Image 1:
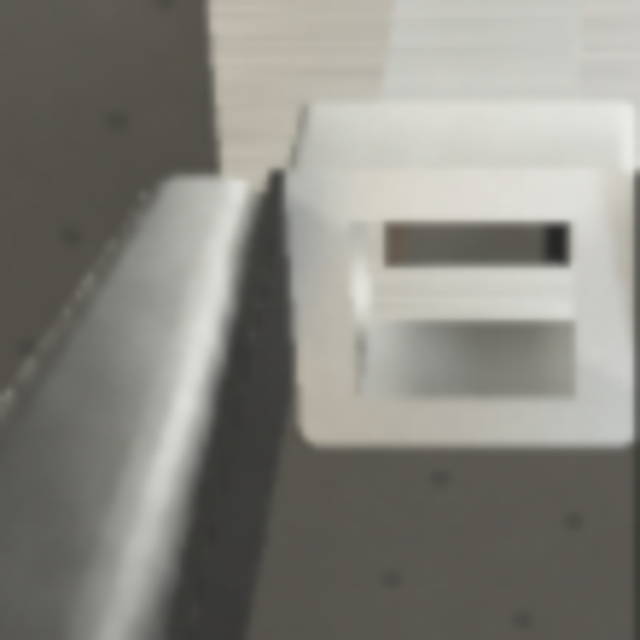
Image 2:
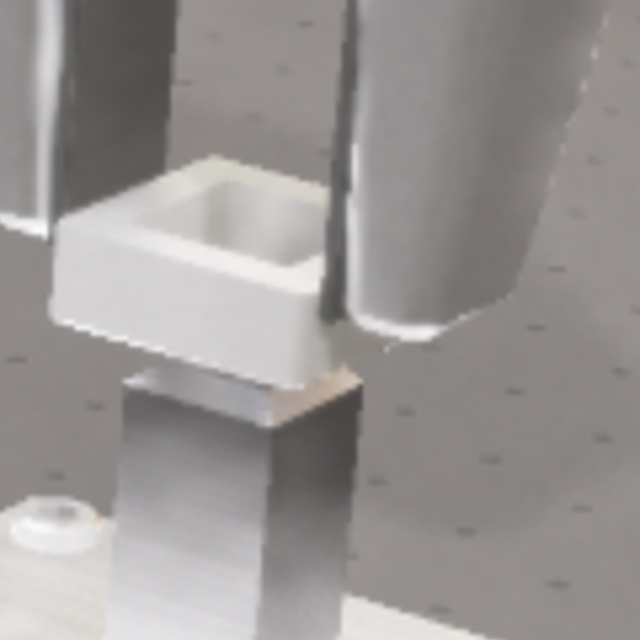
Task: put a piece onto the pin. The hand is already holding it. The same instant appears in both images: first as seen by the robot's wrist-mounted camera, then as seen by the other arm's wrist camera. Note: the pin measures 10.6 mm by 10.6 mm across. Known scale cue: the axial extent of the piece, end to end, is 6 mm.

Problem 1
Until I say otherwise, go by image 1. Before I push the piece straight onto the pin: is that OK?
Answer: Yes. It's lined up and straight, so push it straight on.
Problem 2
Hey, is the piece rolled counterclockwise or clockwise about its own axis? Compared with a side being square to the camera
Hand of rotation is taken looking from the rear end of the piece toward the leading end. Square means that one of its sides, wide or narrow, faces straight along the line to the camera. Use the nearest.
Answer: counterclockwise
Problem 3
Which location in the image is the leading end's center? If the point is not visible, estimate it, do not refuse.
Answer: (471, 235)
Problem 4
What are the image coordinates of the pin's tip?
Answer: (474, 207)
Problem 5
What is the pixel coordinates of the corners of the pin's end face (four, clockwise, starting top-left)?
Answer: (403, 150), (541, 151), (543, 263), (408, 263)
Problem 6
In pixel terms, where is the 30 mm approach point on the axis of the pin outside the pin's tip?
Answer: (433, 621)
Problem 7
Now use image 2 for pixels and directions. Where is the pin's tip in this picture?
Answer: (247, 359)
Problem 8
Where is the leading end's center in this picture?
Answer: (249, 319)
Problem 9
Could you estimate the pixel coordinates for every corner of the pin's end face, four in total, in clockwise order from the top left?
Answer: (160, 360), (227, 329), (332, 359), (267, 391)
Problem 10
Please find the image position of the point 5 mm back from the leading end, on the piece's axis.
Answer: (255, 242)
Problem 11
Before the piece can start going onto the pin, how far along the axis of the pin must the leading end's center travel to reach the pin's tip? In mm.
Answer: 3 mm
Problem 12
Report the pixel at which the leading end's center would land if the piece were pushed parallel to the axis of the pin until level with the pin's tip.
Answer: (245, 360)
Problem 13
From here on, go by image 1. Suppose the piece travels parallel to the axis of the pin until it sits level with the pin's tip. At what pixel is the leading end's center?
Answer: (474, 205)
